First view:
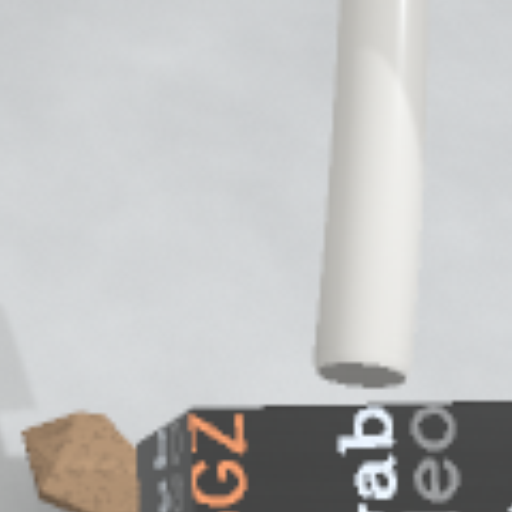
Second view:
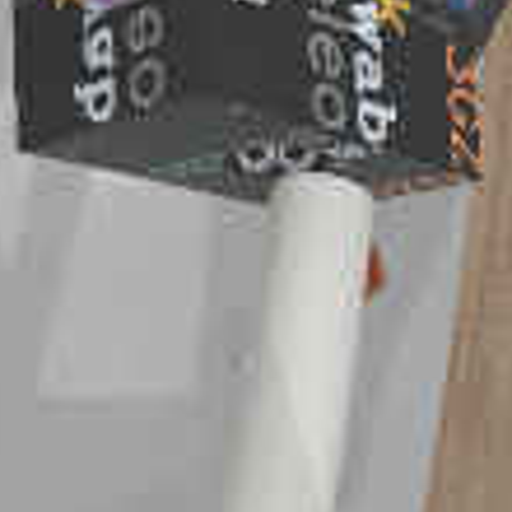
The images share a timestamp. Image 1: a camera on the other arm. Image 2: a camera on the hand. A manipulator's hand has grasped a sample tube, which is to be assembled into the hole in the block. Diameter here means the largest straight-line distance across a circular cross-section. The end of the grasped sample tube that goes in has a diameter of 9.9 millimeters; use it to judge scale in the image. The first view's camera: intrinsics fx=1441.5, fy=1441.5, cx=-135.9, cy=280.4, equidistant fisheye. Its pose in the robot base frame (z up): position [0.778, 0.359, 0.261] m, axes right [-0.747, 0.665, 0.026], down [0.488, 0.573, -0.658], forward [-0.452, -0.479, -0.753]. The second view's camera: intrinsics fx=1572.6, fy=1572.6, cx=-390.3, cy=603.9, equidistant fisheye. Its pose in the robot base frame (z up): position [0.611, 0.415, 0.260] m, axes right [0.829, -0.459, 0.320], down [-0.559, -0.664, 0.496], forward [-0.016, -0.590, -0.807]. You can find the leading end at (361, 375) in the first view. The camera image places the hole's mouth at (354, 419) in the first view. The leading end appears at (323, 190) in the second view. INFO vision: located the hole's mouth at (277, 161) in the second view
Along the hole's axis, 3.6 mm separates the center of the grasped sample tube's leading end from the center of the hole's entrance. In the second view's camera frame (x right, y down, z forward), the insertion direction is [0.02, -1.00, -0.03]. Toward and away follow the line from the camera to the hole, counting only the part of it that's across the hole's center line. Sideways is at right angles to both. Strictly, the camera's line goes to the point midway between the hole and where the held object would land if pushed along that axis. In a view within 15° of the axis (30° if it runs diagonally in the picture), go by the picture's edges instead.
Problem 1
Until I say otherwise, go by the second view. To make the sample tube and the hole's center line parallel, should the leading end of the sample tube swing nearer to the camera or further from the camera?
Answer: Nearer
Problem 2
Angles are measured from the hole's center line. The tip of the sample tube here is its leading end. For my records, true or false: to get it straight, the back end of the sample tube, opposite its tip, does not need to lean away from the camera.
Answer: False
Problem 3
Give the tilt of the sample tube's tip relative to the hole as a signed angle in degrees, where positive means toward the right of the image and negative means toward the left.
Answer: +9°
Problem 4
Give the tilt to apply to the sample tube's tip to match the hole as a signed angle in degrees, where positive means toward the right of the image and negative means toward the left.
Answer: -9°
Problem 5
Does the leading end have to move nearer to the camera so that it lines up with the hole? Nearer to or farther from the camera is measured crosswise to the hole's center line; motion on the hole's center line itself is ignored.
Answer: No
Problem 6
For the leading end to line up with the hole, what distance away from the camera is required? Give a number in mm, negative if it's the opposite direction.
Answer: 2.8
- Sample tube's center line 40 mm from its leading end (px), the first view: (383, 15)
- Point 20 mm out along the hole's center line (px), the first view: (340, 227)
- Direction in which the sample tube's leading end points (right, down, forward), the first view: [-0.18, 0.95, -0.27]
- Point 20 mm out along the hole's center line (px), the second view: (283, 366)
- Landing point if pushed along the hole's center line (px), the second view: (321, 153)
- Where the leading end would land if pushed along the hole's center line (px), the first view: (363, 412)
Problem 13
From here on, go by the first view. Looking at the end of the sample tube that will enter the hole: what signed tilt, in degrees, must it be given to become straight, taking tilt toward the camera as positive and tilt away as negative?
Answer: -6°
